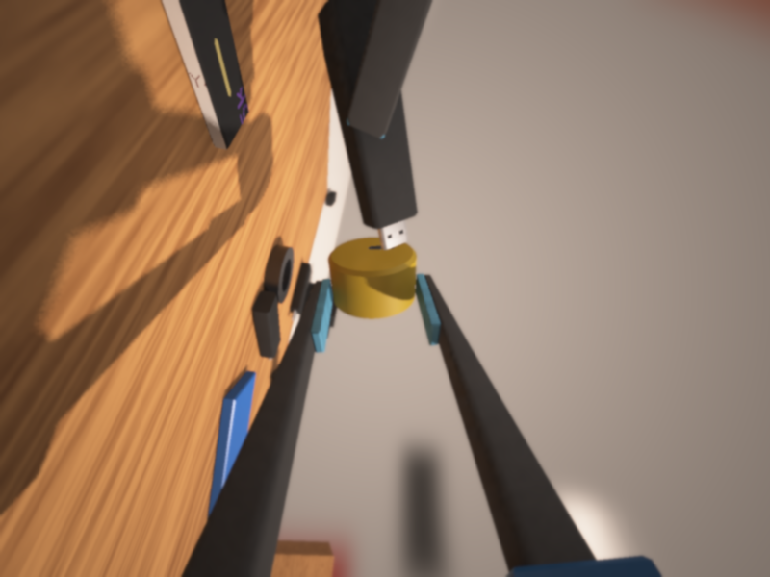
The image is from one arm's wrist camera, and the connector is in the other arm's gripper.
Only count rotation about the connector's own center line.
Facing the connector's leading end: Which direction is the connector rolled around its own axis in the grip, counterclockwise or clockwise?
Clockwise
